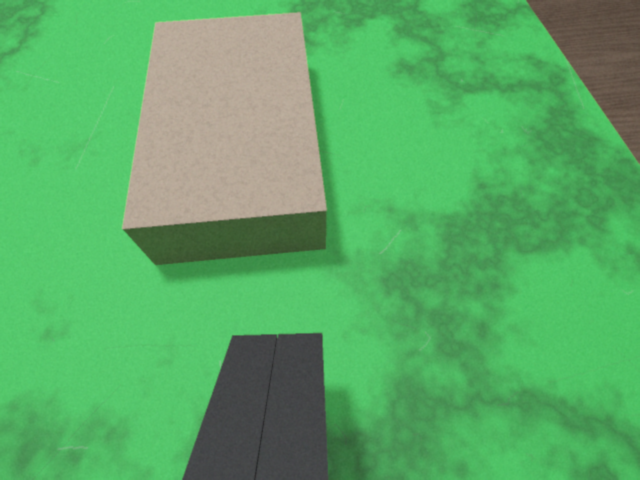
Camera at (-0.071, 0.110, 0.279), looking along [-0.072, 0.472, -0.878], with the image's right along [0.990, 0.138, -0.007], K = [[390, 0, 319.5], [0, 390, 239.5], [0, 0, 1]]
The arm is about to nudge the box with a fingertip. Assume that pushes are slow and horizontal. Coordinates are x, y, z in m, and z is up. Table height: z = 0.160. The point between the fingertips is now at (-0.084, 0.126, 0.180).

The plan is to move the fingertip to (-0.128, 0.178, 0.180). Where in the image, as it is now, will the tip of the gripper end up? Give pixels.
(173, 180)

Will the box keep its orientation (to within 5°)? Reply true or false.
false

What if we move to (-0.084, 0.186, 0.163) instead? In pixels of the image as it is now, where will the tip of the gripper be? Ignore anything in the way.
(316, 207)

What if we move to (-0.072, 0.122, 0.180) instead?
(323, 397)
